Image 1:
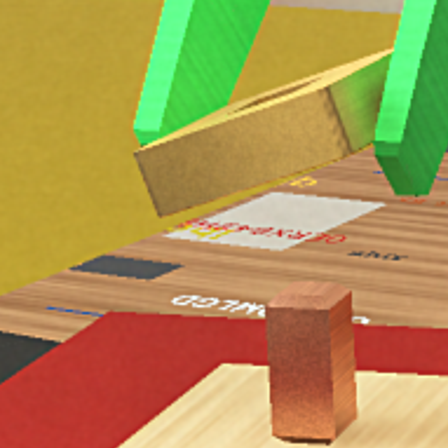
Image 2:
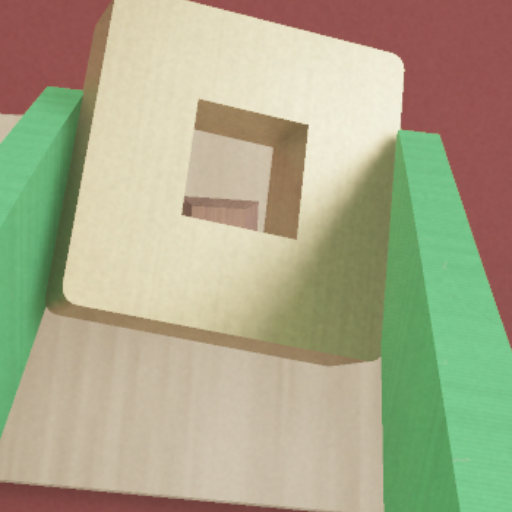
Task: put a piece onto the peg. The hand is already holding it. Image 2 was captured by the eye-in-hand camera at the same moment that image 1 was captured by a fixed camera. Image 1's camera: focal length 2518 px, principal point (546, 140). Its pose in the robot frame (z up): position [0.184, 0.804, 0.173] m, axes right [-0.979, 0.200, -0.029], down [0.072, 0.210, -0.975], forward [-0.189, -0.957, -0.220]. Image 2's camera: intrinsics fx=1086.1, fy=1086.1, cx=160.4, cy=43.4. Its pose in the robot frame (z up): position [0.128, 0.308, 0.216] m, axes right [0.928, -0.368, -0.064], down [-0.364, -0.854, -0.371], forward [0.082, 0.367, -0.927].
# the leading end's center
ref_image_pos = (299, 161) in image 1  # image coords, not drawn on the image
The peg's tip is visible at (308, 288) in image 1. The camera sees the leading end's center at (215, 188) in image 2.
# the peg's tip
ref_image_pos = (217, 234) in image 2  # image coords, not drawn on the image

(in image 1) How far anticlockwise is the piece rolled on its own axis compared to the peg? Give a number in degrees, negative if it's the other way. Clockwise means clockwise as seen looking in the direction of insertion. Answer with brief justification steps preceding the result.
Across its leading end, its midline runs from (205, 192) to (395, 129)
Matched to the peg, that would run from (202, 193) to (398, 127)
So it's rolled about 4° clockwise
So: -4
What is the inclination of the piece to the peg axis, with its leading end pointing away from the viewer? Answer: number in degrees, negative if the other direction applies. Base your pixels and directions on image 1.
-8
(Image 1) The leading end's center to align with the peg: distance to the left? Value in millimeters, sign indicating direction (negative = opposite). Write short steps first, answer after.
Leading end at (299, 161), peg at (308, 288)
Gap along the axis ≈ 25.2 mm
Pushed straight on, it lands at (305, 290)
Its miss has a component of 2.5 px to the left
Scale that way ≈ 5.29 px/mm
Offset = 2.5 / 5.29 = 0.5 mm
So: -0.5
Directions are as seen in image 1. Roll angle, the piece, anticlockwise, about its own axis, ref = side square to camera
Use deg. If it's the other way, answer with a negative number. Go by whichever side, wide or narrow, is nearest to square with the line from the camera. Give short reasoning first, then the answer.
Across its leading end, its midline runs from (205, 192) to (395, 129)
Square to the camera, that would run from (193, 201) to (403, 121)
So it's rolled about 28° clockwise
So: -28
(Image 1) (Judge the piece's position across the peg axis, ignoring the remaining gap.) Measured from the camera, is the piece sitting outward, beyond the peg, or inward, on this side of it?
Inward
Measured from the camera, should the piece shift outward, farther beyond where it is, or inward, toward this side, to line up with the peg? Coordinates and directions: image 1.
Outward
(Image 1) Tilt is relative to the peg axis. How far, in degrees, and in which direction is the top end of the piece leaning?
18° to the left
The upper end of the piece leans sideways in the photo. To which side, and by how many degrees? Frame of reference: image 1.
Left, 18°
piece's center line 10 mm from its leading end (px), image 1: (279, 111)
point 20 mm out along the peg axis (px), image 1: (302, 186)
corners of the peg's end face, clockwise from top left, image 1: (278, 293), (294, 281), (337, 283), (321, 295)
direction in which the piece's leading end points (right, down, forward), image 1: [0.35, 0.93, 0.11]
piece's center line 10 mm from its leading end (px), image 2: (239, 173)
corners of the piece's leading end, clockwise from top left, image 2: (96, 16), (364, 83), (339, 369), (40, 312)
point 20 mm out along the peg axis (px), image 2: (215, 205)
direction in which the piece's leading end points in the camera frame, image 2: [-0.27, 0.32, 0.91]
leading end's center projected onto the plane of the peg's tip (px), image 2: (217, 227)
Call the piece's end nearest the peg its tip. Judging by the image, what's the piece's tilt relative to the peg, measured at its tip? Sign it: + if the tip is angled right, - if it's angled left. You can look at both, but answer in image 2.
-19°
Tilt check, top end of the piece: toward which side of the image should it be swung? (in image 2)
Left
